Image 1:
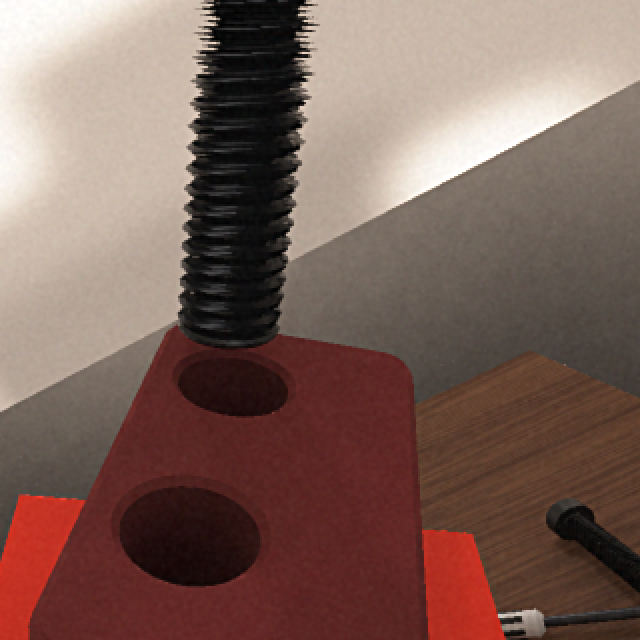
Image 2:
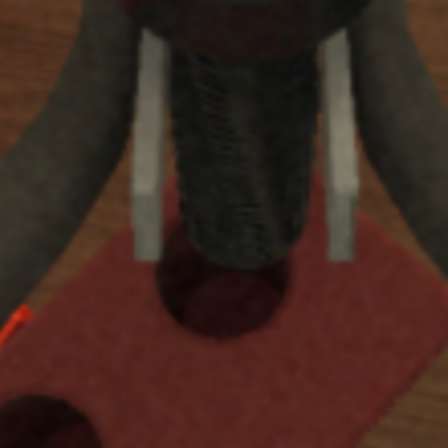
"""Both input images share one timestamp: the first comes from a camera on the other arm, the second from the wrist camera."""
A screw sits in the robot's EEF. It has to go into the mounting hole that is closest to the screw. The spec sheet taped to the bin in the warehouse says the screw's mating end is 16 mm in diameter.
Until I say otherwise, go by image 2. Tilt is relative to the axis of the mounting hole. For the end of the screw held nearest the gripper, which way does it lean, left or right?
right
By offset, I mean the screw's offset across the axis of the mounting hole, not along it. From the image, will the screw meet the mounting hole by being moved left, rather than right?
Yes
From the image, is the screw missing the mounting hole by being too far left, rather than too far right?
No
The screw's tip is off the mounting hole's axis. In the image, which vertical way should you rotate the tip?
Up
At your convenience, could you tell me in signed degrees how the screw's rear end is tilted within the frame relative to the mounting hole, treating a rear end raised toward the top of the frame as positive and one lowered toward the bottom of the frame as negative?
+6°
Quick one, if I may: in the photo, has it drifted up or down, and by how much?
Up, 7 mm
